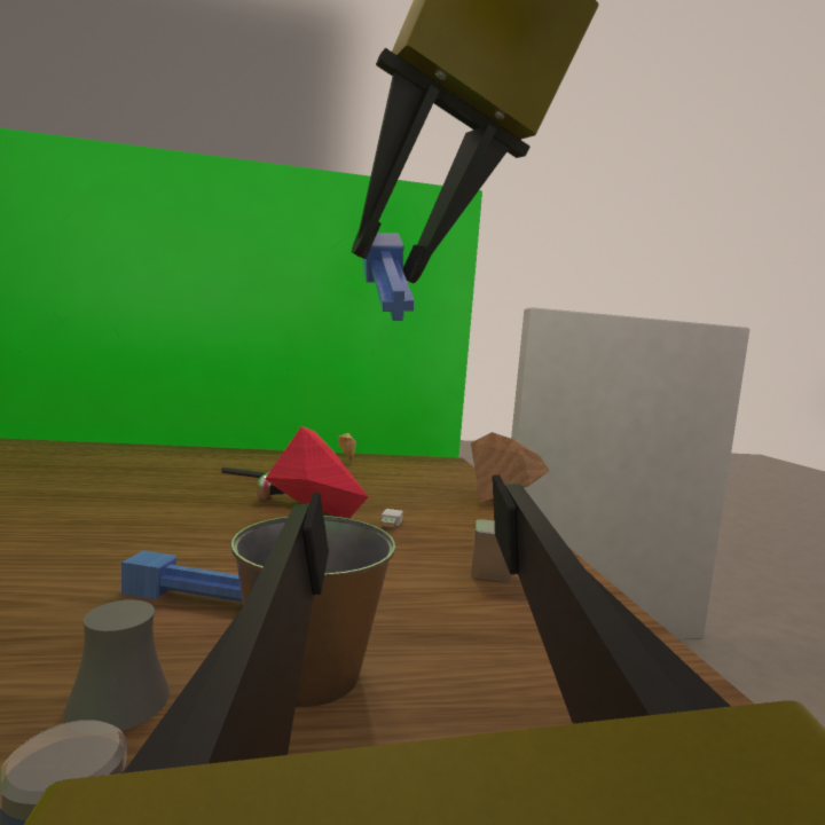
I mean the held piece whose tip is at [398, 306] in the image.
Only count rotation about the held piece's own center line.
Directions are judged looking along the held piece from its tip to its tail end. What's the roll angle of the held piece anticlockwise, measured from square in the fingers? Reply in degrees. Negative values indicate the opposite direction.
+27.6

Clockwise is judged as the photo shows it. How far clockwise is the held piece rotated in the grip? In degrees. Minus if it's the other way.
-27.6

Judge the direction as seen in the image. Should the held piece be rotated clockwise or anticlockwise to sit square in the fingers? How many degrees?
Clockwise, 27.6°

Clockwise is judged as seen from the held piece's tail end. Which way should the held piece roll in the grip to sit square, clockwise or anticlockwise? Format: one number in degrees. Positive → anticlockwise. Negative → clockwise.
+27.6
